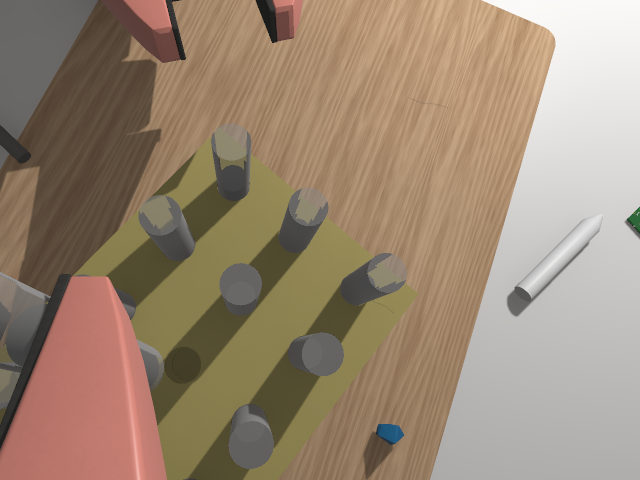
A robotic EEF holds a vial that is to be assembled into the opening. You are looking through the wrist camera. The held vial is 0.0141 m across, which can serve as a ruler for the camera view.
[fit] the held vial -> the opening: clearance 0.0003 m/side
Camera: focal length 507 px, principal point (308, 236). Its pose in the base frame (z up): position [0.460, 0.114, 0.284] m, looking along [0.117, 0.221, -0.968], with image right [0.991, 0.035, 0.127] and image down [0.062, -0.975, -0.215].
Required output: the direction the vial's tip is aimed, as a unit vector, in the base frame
[0.20, -0.16, -0.97]
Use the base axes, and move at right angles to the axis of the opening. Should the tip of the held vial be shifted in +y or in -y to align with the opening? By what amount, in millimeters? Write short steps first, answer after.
Move right ≈ 3.8 mm, along [1.00, 0.04, 0.00]
Move down in the image ≈ 0.5 mm, along [0.04, -1.00, 0.00]
y: 3.8 × 0.04 + 0.5 × -1.0 = -0.3 mm
Answer: -y, 0.3 mm
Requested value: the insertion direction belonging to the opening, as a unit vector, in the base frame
[0.00, 0.00, -1.00]
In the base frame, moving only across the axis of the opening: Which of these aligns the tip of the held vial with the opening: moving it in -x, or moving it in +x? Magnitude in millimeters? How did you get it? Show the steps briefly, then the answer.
Move right ≈ 3.8 mm, along [1.00, 0.04, 0.00]
Move down in the image ≈ 0.5 mm, along [0.04, -1.00, 0.00]
x: 3.8 × 1.0 + 0.5 × 0.04 = 3.8 mm
Answer: +x, 3.8 mm
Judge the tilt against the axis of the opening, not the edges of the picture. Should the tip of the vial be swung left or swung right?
It should be swung left.
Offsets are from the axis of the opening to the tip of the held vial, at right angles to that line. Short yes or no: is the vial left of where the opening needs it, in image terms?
Yes
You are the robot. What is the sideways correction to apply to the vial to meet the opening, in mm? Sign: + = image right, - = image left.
+3.8 mm
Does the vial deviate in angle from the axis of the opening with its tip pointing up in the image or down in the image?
Down
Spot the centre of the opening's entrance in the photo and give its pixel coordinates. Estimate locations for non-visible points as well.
(183, 365)
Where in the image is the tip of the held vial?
(140, 371)
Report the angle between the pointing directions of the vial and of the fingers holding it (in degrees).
72 degrees
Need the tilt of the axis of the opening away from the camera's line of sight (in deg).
6 degrees
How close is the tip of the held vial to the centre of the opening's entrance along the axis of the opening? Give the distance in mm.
Can't tell exactly when looking along the axis: about 65 to 88 mm. A side view would help.
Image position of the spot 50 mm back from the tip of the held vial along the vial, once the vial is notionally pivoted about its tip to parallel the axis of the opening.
(86, 382)
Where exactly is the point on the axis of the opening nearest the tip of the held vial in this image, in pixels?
(154, 372)
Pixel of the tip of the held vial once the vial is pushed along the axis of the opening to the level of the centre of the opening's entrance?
(173, 364)
